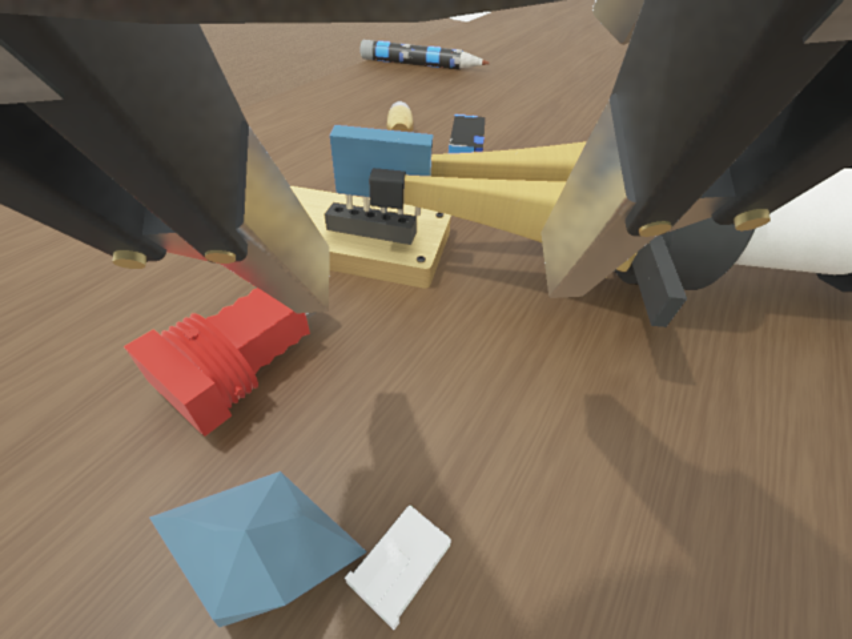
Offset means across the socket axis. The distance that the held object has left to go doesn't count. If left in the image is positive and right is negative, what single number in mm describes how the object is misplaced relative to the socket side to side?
-6 mm
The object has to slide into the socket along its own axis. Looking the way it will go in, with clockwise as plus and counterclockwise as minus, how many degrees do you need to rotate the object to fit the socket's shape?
+9°
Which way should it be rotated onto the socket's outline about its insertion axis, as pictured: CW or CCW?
CW
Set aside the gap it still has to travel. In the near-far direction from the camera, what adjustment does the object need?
Move it farther from the camera.
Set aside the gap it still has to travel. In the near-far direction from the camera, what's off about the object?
It's too near the camera.
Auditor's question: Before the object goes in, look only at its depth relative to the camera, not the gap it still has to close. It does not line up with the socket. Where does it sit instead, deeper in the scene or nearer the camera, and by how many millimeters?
Nearer the camera, 3 mm
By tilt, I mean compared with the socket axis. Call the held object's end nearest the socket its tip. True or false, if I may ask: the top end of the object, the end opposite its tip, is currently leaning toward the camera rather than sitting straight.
True
